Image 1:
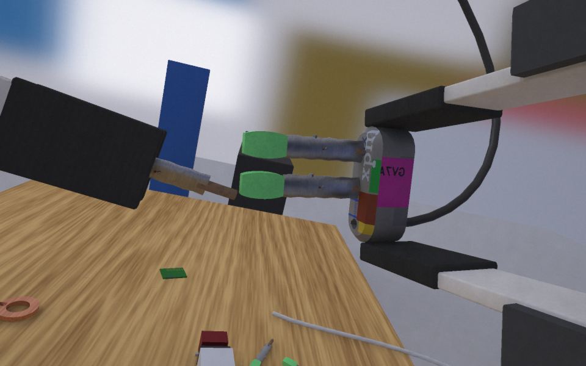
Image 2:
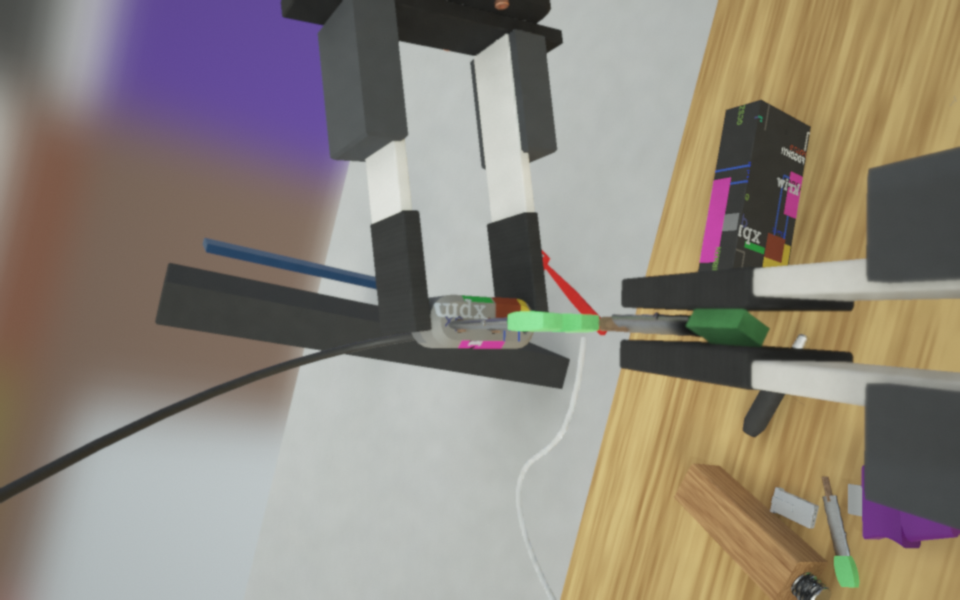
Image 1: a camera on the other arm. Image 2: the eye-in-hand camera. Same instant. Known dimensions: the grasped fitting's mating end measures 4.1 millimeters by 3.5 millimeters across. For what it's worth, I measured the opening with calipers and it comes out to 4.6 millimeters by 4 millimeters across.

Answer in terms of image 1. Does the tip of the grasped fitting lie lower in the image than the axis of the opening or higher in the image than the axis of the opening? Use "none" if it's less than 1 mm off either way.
higher
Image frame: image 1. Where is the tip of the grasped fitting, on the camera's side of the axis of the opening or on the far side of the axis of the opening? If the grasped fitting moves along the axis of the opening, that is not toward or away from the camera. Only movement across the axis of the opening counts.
camera's side
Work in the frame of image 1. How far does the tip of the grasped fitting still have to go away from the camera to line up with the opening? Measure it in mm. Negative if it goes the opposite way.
2.1
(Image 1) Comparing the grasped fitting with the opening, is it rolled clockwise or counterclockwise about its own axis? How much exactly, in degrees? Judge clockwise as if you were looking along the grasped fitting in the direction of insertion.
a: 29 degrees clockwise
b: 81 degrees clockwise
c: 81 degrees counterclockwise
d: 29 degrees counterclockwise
a
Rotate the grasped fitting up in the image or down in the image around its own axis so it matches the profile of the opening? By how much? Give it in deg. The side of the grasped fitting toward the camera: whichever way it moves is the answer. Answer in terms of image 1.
up, 29 degrees
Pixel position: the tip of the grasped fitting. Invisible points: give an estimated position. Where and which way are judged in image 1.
x=235, y=195
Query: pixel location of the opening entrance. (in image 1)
x=354, y=223
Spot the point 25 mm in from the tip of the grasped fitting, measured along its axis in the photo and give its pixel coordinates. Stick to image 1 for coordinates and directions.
x=161, y=170
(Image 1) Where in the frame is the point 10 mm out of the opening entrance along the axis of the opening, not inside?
x=330, y=223
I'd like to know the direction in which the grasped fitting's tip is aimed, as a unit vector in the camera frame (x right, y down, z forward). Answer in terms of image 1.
[0.90, 0.33, 0.30]
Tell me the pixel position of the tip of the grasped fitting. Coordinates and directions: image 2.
x=603, y=322
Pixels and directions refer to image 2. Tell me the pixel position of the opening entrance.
x=525, y=327
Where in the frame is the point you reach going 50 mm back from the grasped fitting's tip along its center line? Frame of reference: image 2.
x=735, y=327
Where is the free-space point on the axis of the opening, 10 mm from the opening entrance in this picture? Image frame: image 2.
x=544, y=326
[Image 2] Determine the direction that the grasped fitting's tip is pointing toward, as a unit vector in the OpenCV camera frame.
[-0.31, 0.03, 0.95]
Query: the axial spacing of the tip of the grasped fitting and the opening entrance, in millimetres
46.2 mm
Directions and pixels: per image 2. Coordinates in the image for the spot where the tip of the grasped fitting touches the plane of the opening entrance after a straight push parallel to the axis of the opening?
x=502, y=326
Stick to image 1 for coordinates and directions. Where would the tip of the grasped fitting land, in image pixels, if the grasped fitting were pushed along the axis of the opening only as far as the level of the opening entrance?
x=356, y=198
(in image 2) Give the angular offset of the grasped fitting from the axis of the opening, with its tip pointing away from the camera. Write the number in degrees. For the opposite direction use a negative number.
17
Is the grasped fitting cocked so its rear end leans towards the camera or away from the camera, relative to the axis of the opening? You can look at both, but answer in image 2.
towards
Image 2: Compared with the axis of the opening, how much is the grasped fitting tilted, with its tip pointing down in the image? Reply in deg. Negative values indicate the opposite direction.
-2
